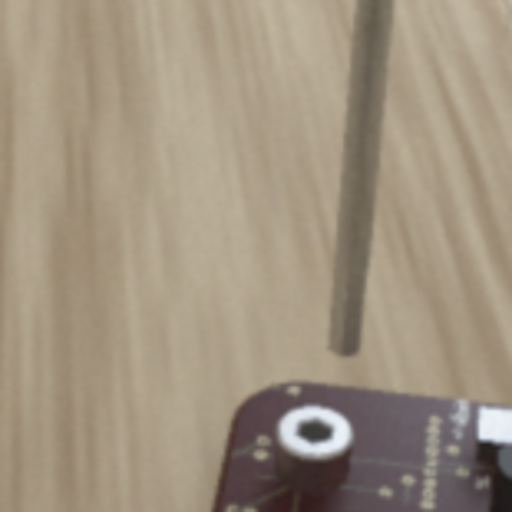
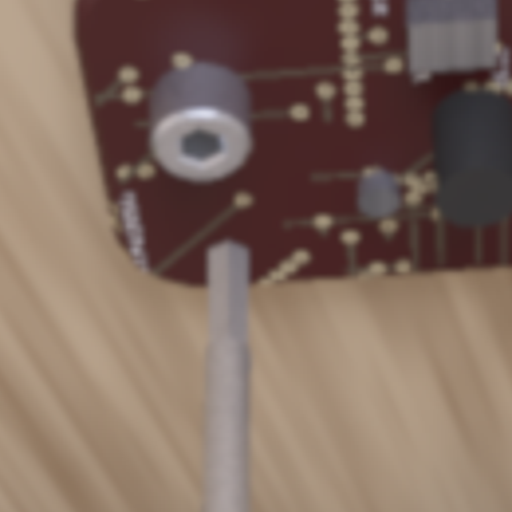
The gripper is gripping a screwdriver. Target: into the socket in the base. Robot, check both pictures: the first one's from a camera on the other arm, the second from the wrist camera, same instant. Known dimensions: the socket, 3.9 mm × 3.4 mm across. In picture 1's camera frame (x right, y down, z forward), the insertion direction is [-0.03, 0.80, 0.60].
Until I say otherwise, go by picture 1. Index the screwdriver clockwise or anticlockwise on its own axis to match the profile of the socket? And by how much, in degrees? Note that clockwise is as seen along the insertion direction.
Unclear from this view: probably between 16 deg clockwise and 14 deg anticlockwise. A closer look or another angle would help.

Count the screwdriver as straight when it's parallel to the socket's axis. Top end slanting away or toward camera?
away

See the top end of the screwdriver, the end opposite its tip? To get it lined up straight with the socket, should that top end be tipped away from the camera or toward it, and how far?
Toward the camera, 4 degrees.
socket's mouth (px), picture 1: [314, 430]
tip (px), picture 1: [344, 348]
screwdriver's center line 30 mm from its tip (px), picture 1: [368, 74]
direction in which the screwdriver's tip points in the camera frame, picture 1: [-0.04, 0.84, 0.54]
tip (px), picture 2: [229, 255]
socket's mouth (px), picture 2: [201, 148]
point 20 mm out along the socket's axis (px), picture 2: [200, 349]
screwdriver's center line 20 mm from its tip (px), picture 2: [226, 456]
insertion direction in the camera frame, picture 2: [0.00, -0.89, 0.46]
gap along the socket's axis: 11 mm
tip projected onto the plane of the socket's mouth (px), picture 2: [228, 147]
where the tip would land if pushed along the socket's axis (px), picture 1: [336, 433]
